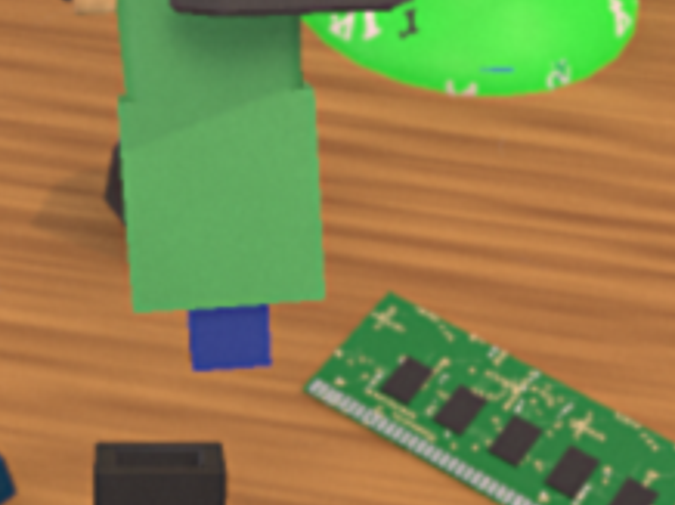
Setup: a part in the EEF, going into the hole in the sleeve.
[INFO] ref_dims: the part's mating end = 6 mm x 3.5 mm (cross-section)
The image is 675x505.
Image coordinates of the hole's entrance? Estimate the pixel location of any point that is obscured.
[159, 457]
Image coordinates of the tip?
[230, 363]
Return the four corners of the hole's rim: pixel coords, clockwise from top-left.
[117, 448], [200, 448], [202, 466], [117, 466]
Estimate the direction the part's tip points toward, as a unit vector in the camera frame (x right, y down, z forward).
[0.07, 0.98, 0.18]
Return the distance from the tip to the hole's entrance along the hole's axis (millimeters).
7 mm
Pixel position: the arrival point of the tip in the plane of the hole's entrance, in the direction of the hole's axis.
[229, 448]
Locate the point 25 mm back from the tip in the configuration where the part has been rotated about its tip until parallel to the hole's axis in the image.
[234, 31]
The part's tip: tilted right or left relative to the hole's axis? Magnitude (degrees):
right, 4.1°
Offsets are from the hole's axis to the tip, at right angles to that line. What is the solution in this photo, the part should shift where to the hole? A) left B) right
A
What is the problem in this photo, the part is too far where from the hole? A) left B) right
B
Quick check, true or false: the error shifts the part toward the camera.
False
